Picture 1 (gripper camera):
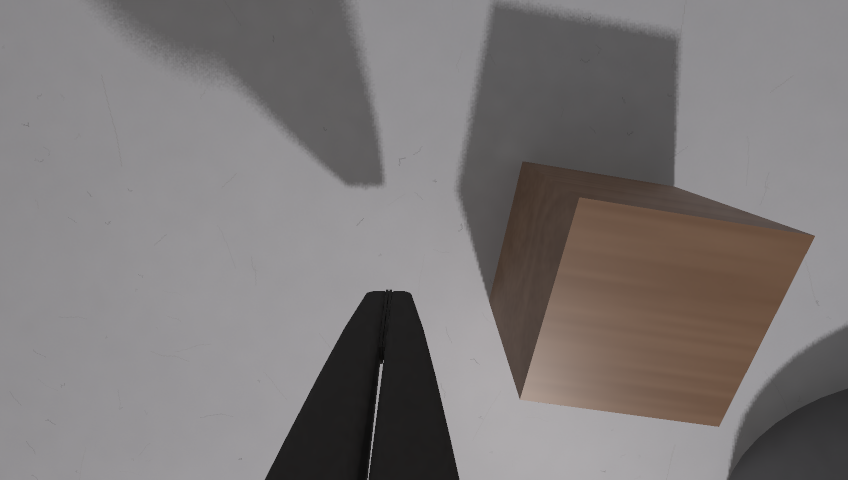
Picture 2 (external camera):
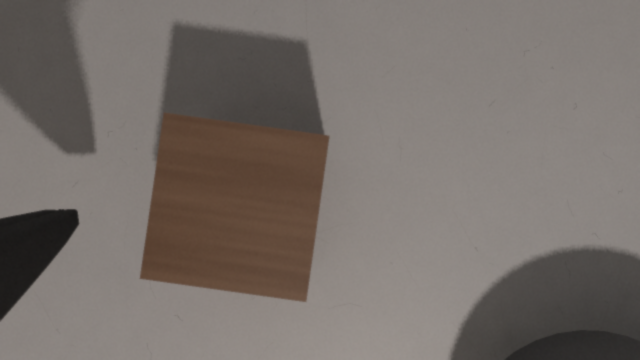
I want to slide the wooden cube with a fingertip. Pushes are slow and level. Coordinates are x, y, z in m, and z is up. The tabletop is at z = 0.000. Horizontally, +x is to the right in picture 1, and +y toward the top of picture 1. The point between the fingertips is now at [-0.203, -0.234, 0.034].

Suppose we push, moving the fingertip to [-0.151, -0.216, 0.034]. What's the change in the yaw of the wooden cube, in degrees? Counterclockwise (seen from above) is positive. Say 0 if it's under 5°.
-16
